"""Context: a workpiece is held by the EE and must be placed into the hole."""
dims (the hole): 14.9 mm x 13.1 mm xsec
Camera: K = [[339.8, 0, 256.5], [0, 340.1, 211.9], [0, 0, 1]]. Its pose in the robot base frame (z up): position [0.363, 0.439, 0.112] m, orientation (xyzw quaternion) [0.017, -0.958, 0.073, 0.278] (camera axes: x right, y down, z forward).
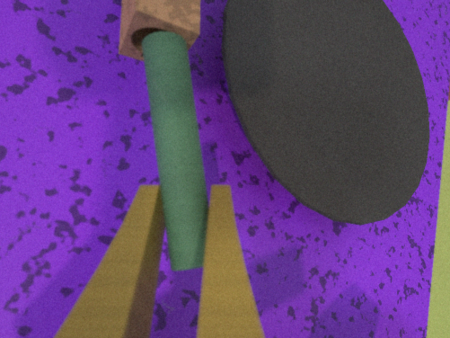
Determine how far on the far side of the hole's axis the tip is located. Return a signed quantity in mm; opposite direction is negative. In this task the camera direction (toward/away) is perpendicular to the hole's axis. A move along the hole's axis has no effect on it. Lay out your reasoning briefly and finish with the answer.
Tip at [164, 43], hole at [157, 44]
Gap along the axis ≈ 1.1 mm
Pushed straight in, it lands at [164, 40]
Its miss has a component of 5.6 px nearer to the camera
Scale that way ≈ 2.32 px/mm
Offset = 5.6 / 2.32 = 2.4 mm
So: -2.4
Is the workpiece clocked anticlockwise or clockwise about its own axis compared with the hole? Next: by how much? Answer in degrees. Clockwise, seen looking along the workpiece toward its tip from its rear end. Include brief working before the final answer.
Across its tip, its midline runs from [142, 46] to [185, 41]
Matched to the hole, that would run from [142, 39] to [184, 47]
So it's rolled about 31° anticlockwise
So: Anticlockwise, 31 degrees
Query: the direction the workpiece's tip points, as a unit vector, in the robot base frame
[0.16, -0.99, 0.00]
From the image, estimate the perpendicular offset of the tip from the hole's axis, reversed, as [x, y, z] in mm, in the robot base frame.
[1.1, 0.0, -2.8]
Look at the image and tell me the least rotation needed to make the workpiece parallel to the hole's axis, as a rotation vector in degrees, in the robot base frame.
[0, 0, -10]
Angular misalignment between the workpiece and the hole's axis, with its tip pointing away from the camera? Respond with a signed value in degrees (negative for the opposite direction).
-3
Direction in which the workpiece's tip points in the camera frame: [-0.14, -0.99, 0.06]
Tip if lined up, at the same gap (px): [157, 48]
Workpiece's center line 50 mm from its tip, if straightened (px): [156, 233]
